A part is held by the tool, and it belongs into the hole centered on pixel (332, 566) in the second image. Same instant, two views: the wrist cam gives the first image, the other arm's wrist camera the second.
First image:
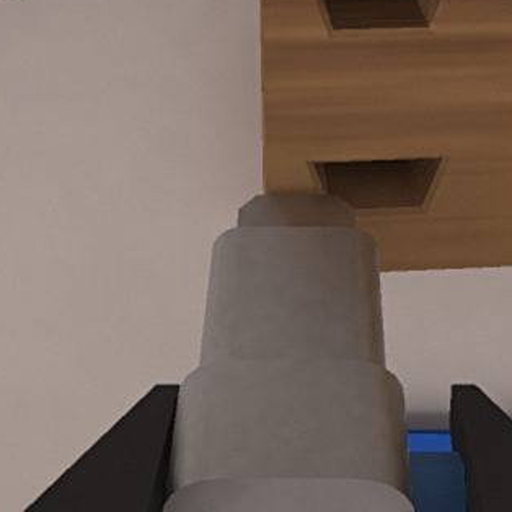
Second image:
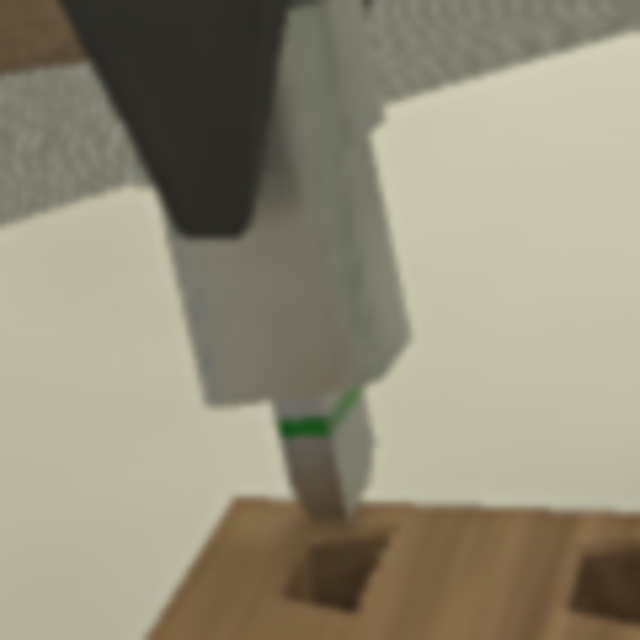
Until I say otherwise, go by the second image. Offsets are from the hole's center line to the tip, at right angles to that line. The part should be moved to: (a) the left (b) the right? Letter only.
a

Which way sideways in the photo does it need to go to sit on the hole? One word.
left

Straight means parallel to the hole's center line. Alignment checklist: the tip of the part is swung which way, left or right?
right

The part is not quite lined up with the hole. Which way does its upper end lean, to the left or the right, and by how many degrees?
To the left, 8°

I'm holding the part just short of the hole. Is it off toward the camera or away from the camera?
It's off away from the camera.

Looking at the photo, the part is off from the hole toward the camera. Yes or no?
No

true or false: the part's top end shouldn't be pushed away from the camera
true

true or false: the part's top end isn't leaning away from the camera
false

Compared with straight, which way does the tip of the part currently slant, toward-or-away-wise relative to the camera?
Toward the camera
